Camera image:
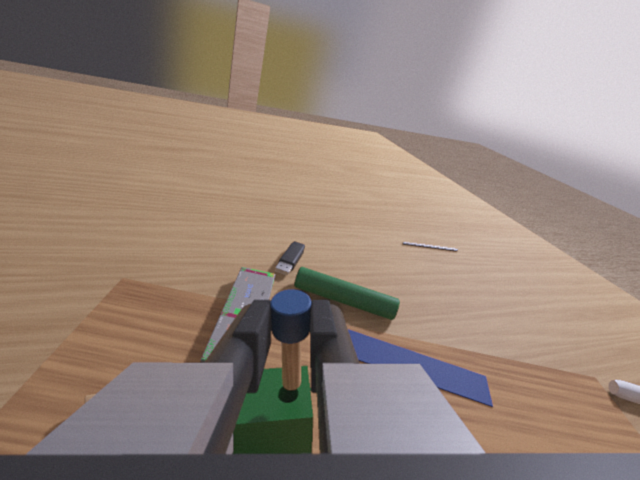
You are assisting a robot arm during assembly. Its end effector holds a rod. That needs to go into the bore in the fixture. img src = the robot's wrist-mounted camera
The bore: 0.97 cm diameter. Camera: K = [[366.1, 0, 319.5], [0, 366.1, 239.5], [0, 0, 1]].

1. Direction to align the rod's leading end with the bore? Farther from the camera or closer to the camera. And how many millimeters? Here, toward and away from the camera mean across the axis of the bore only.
farther, 0.8 mm
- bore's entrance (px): [288, 393]
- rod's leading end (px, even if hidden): [291, 382]
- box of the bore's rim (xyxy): [277, 385, 298, 403]
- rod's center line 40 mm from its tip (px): [290, 314]
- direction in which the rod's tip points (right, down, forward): [-0.03, 0.87, 0.50]
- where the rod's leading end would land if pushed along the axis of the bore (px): [291, 395]
